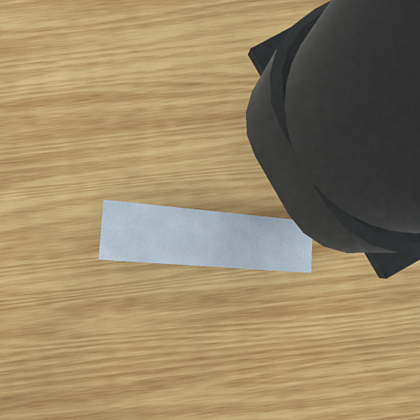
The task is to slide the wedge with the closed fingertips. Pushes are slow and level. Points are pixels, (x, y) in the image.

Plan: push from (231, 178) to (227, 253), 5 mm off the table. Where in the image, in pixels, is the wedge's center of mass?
(183, 237)

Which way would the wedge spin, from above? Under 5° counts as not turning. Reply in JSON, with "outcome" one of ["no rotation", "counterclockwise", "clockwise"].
{"outcome": "clockwise"}
